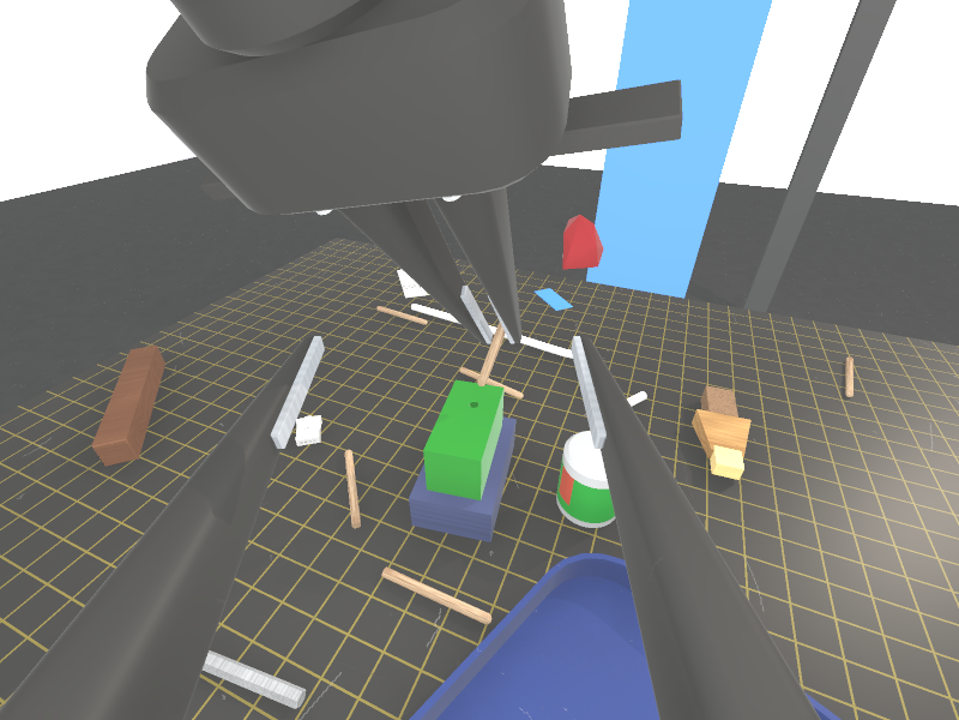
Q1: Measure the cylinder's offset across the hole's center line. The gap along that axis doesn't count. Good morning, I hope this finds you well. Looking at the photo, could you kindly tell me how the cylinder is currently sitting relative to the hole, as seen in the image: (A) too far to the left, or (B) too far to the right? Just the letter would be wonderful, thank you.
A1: B

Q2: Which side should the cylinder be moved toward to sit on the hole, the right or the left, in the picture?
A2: left

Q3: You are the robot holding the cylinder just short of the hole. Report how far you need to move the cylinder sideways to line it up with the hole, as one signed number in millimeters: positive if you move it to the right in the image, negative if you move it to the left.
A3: -3.2 mm

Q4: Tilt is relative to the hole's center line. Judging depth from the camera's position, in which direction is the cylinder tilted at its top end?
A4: Toward the camera's position

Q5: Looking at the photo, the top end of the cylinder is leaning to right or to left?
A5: right

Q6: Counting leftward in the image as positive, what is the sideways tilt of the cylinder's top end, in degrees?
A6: -15°
